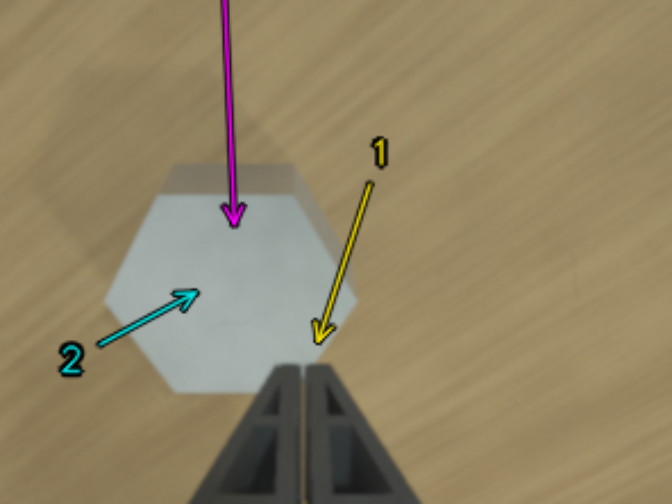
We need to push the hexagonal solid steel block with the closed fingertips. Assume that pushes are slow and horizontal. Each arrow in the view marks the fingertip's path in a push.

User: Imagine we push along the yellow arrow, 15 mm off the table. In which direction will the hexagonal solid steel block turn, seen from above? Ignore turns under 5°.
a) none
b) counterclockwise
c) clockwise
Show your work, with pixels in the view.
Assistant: The push goes from (370, 184) to (318, 341).
In the view, it goes mostly down.
The center of mass is at (234, 279).
The push's line passes right of the center of mass.
Pushing down, right of the center of mass, turns it clockwise.
Answer: c
